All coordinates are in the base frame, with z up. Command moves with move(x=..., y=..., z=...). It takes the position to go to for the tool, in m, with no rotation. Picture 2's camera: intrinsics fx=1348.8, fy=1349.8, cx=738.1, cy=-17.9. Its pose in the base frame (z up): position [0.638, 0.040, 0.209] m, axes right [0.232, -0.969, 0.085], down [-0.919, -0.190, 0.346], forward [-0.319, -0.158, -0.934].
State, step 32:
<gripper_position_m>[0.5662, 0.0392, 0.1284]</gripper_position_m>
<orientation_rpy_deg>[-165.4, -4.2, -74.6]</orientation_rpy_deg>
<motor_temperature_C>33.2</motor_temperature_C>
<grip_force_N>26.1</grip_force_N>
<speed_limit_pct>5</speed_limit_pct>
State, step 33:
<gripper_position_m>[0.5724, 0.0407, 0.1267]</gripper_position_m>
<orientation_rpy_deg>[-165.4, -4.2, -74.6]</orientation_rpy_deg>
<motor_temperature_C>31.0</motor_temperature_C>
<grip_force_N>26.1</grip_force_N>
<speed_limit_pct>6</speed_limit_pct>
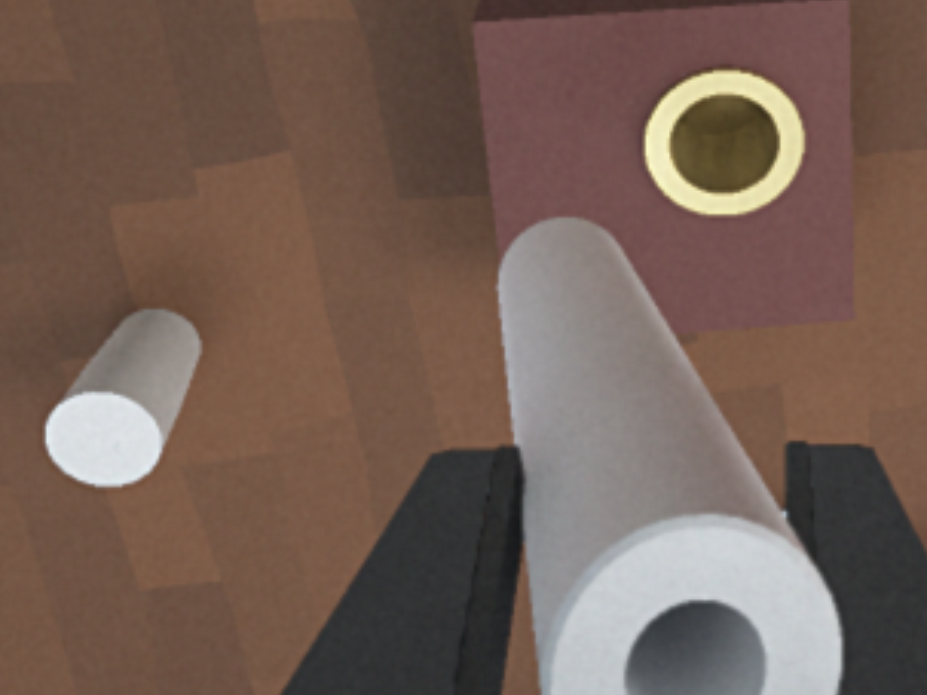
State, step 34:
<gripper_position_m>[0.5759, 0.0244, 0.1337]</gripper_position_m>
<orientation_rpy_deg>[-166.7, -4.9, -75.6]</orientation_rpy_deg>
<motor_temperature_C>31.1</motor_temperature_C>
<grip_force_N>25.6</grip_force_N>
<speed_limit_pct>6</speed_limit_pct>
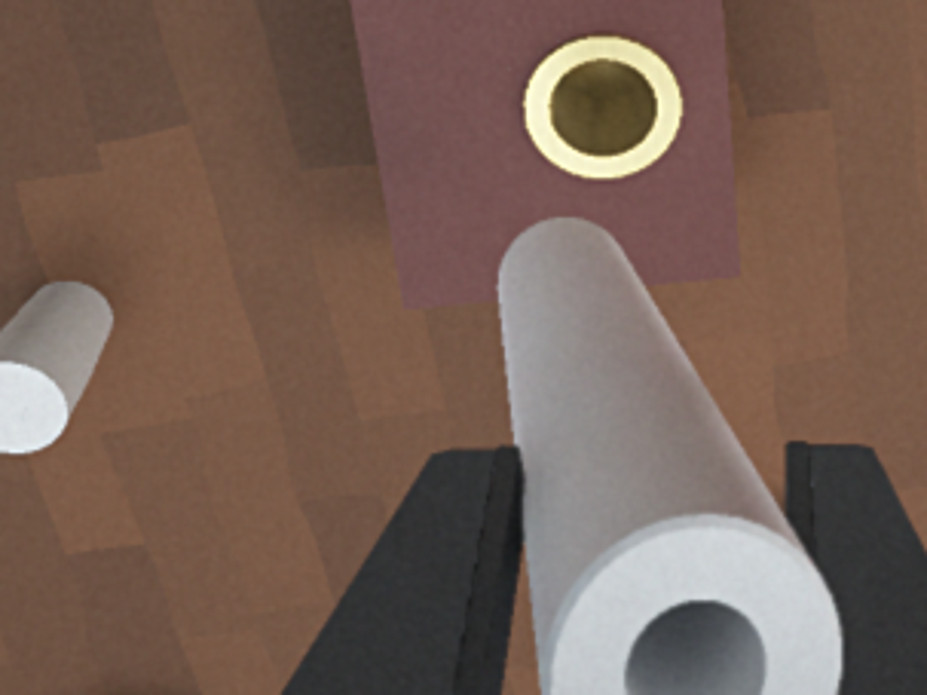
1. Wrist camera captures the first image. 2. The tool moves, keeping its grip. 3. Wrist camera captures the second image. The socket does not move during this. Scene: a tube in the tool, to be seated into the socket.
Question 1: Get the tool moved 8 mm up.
move(x=0.5759, y=0.0244, z=0.1417)
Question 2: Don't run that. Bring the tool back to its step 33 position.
move(x=0.5724, y=0.0407, z=0.1267)
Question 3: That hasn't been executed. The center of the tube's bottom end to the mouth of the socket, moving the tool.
move(x=0.5817, y=0.0210, z=0.0952)
